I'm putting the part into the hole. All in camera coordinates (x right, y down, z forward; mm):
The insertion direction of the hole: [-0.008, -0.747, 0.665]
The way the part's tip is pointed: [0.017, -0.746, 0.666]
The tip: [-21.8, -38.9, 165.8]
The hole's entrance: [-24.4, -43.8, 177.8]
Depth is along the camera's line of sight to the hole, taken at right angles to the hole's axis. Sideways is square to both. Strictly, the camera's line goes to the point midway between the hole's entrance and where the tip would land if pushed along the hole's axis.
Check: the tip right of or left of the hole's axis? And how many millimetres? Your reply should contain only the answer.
1.2 mm right

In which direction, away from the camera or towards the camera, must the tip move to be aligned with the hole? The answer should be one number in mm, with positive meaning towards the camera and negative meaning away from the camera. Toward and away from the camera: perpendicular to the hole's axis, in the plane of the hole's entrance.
-6.1

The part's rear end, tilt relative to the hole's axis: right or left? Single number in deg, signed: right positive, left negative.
-1
